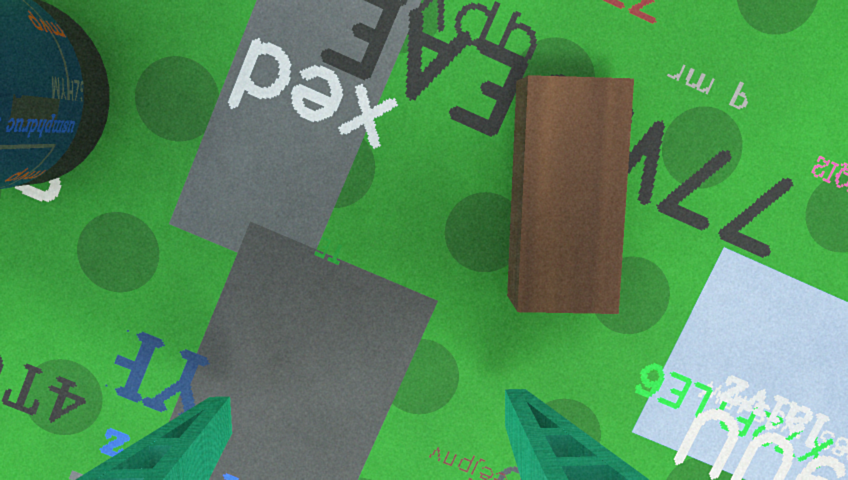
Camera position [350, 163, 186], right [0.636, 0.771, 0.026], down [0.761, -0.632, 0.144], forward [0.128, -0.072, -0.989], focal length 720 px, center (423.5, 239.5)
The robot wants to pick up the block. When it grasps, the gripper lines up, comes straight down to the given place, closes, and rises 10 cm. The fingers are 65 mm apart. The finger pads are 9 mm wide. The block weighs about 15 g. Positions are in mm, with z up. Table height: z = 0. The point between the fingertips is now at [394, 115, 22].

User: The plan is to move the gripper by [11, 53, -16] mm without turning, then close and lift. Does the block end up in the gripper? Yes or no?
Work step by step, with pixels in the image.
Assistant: Open fingertips: [432, 294] and [684, 289]
Their height above the table: 6 mm
Way in: clear.
The fingers overlap it by 11 mm from their tips.
Width at the pads: 24 mm
Once gripped, the pads press on it head-on.
Weight: about 15 g
Center of mass: [566, 194], 26 mm horizontally from the middle of where it's gripped
The pads can hold that.
Answer: Yes
